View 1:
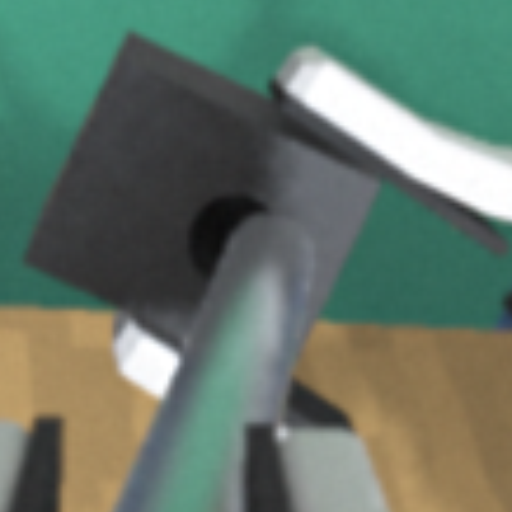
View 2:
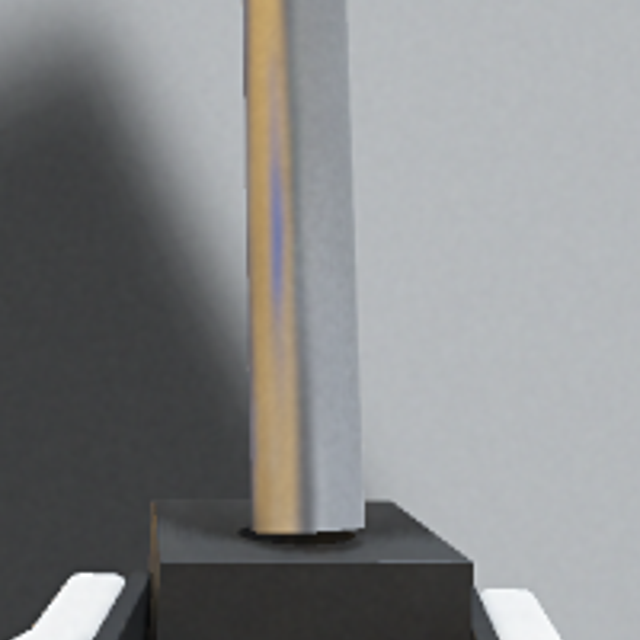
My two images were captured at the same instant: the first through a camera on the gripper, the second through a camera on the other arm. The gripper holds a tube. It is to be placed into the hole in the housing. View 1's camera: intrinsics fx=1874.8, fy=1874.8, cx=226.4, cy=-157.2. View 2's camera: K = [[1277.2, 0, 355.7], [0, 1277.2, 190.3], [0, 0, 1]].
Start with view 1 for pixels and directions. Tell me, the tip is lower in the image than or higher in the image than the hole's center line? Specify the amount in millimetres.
Lower, 1.5 mm

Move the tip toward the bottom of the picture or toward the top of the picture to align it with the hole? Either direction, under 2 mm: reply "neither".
neither

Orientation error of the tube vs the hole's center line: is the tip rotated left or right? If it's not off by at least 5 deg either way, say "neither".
Right

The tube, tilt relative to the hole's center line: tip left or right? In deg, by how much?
Right, 7 deg

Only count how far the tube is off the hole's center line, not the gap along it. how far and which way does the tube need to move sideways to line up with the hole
4.0 mm left

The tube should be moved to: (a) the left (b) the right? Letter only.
a
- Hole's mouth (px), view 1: [234, 241]
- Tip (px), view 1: [270, 256]
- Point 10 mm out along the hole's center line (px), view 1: [237, 261]
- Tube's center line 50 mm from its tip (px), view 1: [230, 384]
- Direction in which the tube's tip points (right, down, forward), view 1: [0.09, 0.00, 1.00]
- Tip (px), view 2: [308, 528]
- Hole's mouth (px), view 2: [296, 534]
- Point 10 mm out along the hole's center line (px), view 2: [300, 422]
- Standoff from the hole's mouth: 1.2 mm
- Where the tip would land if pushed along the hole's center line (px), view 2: [307, 542]
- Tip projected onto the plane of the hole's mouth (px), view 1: [270, 254]

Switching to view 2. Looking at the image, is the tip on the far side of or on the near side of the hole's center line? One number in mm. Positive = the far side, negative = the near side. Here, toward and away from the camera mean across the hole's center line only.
-4.2

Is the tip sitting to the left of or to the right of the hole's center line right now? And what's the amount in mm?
Right, 1.0 mm

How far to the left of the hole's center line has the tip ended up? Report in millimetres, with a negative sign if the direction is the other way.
-1.0
